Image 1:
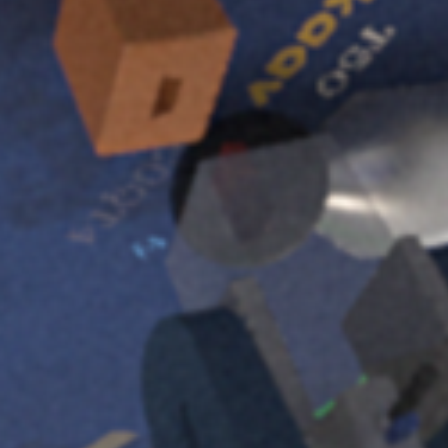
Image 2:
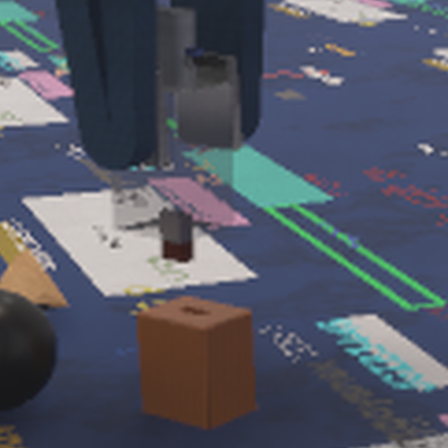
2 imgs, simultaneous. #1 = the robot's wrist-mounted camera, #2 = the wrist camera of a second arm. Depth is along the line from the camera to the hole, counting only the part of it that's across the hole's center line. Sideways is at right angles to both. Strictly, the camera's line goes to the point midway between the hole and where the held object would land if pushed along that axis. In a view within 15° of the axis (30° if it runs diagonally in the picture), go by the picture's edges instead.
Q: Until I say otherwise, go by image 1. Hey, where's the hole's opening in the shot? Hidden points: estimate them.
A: [166, 97]
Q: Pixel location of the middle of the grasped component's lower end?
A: [227, 161]
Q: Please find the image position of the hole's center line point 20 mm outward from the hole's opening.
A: [234, 238]
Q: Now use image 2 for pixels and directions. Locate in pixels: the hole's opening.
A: [194, 311]
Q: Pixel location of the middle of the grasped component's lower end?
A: [176, 259]
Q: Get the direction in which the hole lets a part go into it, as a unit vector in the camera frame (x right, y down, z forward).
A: [-0.01, 0.95, 0.30]
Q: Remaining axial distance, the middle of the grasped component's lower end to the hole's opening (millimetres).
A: 10 mm
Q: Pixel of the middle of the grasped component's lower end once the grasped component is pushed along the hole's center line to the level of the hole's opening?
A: [179, 315]
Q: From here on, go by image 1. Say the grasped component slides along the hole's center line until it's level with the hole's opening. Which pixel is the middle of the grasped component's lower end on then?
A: [193, 95]
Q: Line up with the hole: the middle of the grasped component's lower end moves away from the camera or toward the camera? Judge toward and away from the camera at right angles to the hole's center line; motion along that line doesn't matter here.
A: toward
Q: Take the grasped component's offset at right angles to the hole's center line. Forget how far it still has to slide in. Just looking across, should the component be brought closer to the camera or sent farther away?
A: closer
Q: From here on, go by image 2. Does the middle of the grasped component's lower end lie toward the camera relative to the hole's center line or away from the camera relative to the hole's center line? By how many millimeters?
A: toward, 2 mm
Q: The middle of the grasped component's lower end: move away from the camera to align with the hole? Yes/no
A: yes
